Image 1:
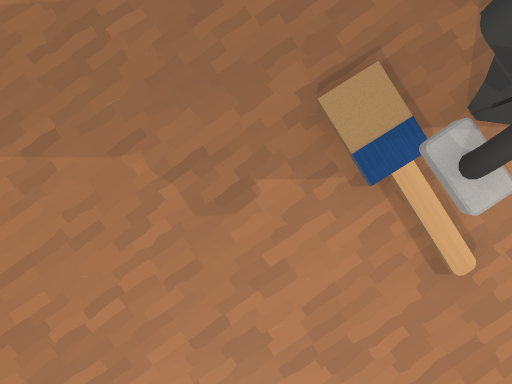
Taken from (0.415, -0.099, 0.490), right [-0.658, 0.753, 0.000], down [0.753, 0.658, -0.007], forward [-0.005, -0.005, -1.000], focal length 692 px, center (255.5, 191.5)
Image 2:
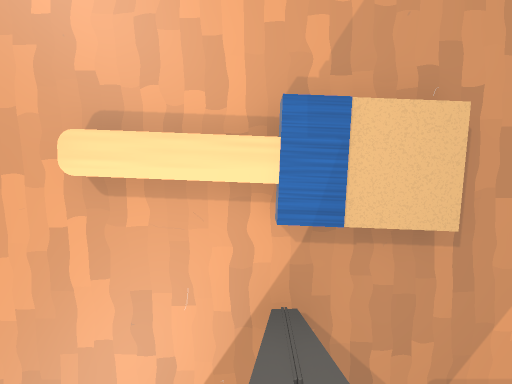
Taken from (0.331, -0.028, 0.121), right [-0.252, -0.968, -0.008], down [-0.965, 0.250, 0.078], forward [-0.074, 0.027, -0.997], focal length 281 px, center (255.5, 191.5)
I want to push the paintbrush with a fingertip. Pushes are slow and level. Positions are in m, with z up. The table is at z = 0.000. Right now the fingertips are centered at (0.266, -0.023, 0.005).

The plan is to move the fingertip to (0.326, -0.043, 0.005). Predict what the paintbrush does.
It slides along with almost no turn.

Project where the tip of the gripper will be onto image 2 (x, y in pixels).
(295, 172)

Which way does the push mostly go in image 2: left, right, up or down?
up
